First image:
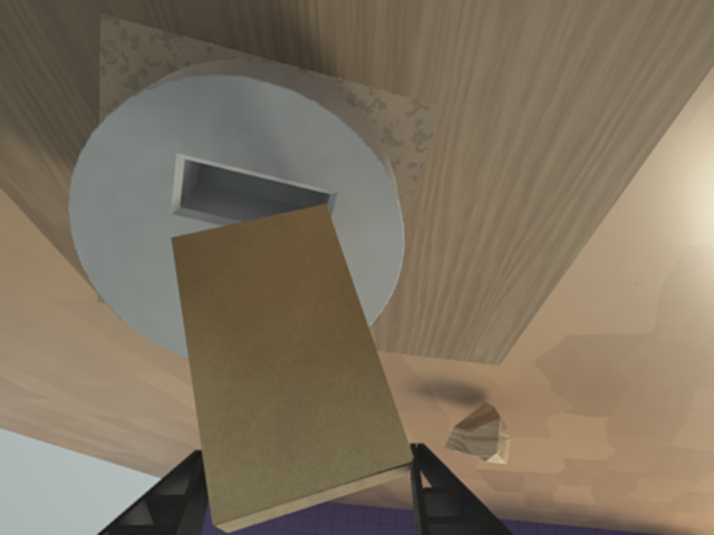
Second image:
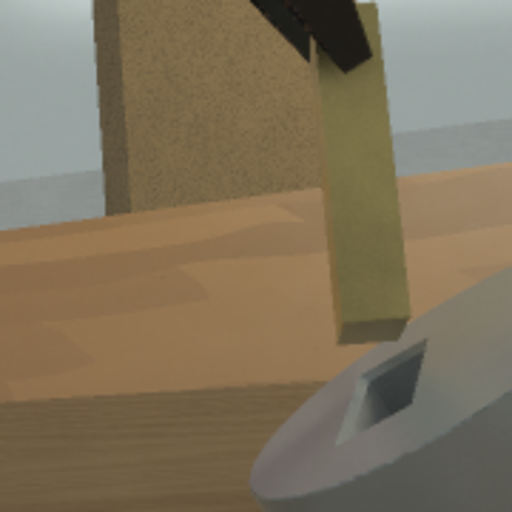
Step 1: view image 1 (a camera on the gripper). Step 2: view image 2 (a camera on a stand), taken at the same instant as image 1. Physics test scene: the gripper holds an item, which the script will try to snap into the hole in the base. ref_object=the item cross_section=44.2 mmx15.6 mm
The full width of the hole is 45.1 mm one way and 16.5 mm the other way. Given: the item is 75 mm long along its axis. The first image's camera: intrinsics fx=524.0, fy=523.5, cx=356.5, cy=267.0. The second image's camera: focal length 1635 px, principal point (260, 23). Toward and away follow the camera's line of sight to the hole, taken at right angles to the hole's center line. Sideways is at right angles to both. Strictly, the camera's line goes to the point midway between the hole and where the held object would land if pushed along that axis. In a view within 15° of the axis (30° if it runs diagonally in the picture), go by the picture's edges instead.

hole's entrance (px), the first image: (253, 203)
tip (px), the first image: (254, 235)
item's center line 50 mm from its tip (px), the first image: (293, 393)
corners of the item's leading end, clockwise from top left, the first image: (170, 236), (325, 203), (326, 234), (184, 266)
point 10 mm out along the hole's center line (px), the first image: (247, 217)
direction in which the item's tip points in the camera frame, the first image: [-0.29, -0.82, 0.50]
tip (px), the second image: (372, 332)
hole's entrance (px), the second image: (383, 389)
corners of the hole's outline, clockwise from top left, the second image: (365, 374), (421, 343), (404, 405), (342, 440)
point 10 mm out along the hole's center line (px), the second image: (361, 353)
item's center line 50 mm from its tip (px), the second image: (351, 128)
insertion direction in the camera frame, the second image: [0.53, 0.85, 0.00]
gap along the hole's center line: 12.4 mm
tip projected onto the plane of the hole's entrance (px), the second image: (400, 376)
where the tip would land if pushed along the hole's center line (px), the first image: (260, 217)
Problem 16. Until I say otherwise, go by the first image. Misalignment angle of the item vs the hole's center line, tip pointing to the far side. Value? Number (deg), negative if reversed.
-19
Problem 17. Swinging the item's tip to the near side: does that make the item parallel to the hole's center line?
no
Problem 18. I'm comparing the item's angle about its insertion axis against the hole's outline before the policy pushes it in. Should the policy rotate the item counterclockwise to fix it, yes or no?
No.
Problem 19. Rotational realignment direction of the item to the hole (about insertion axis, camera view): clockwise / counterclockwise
clockwise
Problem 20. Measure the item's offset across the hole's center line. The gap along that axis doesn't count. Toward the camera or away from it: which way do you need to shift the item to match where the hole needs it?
Toward
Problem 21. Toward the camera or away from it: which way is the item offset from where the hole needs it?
Away
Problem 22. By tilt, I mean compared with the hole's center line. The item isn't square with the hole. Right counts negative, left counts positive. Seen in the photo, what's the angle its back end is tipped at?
-27°
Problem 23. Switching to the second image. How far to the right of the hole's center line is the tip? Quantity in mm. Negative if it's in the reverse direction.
4.8
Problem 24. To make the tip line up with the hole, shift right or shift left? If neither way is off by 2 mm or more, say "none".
left
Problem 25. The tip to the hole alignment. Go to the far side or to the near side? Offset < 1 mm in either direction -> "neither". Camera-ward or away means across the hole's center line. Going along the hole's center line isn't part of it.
near side
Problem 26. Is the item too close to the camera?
No.
